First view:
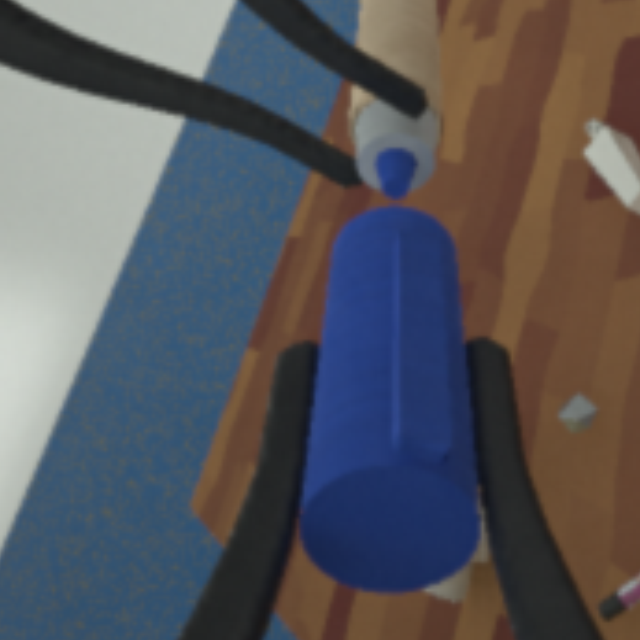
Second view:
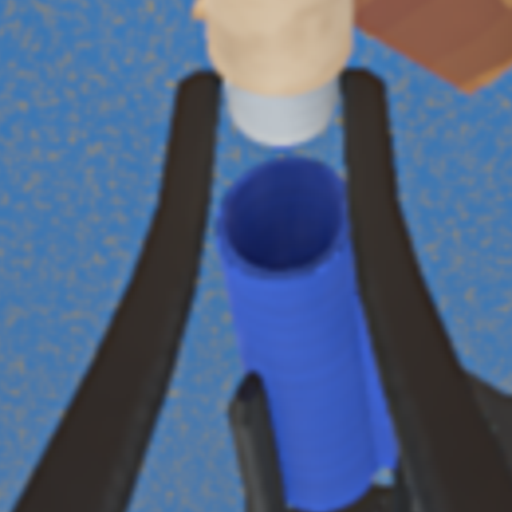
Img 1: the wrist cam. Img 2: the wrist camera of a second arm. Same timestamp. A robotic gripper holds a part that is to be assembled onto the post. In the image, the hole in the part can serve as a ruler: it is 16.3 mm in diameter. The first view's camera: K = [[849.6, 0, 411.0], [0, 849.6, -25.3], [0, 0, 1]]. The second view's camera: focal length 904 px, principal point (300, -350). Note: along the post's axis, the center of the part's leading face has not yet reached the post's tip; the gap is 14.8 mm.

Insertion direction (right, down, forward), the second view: [-0.01, -0.93, -0.37]

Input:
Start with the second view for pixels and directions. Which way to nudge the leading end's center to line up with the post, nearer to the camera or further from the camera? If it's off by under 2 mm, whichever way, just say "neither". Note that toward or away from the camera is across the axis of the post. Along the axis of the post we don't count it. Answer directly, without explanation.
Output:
neither

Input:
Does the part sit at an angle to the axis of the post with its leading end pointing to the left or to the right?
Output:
Left
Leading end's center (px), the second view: (284, 213)
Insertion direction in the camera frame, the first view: [-0.01, -0.47, 0.88]

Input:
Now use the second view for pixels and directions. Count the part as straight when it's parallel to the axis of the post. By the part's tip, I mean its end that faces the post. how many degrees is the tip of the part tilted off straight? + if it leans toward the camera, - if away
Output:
-4°
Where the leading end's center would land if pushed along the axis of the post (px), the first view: (395, 189)
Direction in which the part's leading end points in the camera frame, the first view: [-0.01, -0.35, 0.94]
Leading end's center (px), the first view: (394, 257)
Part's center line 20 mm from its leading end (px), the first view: (392, 358)

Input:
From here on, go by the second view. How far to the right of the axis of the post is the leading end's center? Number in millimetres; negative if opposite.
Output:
-0.1
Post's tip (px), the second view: (283, 134)
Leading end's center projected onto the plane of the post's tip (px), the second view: (282, 134)
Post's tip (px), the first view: (395, 189)
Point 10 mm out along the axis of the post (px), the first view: (394, 233)
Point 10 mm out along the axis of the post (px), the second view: (284, 189)
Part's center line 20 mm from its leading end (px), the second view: (302, 320)
